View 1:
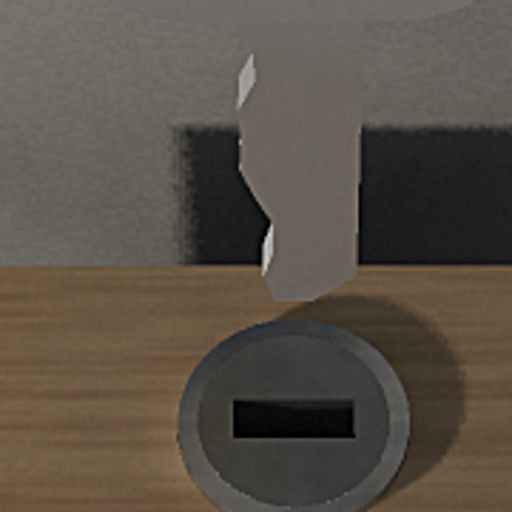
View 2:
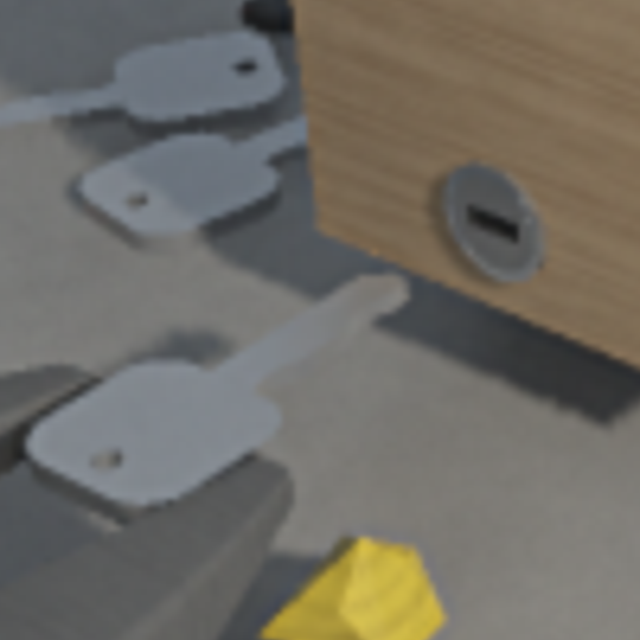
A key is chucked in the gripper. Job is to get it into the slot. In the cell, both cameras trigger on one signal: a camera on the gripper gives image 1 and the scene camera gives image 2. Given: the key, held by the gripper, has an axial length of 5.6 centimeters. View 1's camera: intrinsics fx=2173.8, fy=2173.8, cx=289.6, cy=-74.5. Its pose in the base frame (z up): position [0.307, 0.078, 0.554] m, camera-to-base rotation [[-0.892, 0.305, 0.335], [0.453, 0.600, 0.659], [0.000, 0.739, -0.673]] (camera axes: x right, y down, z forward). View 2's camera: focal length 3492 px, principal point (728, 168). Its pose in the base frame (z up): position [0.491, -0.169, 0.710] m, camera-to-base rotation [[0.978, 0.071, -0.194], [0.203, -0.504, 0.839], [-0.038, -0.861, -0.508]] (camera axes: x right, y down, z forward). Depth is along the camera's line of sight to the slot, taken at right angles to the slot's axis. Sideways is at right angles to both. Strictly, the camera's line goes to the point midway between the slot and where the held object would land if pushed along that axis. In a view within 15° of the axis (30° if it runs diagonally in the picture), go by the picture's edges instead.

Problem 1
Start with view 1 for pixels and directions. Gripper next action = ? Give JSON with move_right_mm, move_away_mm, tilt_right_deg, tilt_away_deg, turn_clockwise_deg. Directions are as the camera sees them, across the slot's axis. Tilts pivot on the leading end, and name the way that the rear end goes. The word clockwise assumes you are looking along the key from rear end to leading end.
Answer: {"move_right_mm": 0.0, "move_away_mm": -0.2, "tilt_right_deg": 0, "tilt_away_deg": 0, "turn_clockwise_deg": 0}
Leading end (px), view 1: (294, 284)
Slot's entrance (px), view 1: (293, 419)
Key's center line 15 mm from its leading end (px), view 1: (293, 154)
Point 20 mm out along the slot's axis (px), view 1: (294, 269)
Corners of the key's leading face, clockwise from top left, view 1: (276, 268), (312, 268), (312, 300), (275, 300)
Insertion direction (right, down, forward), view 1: [0.00, 0.67, 0.74]
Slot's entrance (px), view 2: (493, 223)
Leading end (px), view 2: (400, 284)
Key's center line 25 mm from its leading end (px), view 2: (262, 373)
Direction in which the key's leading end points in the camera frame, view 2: [0.62, -0.42, 0.66]
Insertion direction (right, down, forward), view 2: [0.62, -0.42, 0.66]
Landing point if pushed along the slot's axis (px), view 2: (493, 225)
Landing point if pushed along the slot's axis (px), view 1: (294, 416)
